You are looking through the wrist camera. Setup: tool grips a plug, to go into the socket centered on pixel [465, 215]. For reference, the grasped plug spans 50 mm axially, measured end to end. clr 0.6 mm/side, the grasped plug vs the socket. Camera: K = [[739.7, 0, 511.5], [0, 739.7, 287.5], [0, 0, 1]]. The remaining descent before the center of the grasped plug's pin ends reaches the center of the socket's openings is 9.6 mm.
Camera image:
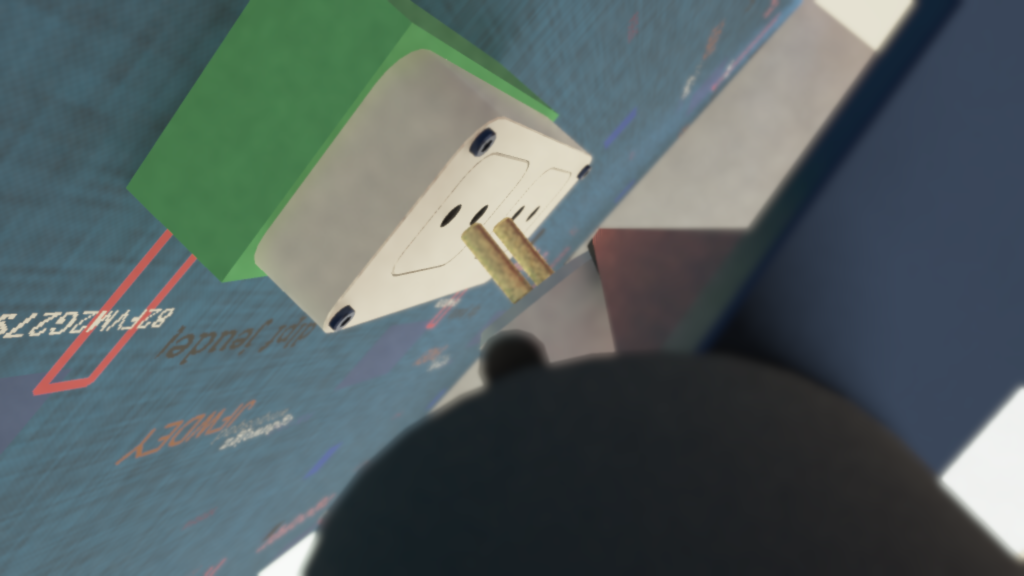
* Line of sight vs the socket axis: 76.6°
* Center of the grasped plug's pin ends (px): (485, 225)
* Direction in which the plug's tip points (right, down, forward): [-0.62, -0.78, 0.06]
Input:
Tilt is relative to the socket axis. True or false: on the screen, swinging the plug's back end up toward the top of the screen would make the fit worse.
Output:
False
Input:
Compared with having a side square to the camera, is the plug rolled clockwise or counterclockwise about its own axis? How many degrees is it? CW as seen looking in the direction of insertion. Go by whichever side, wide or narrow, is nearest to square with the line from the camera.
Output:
15.6° counterclockwise
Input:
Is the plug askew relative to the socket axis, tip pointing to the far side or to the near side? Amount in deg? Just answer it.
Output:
3.4° to the near side
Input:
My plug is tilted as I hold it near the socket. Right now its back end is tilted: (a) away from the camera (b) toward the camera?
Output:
a
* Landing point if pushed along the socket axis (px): (448, 191)
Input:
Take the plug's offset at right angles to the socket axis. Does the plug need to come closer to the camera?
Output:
No.
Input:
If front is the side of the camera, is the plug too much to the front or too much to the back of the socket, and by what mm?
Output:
Too much to the front, 23 mm.
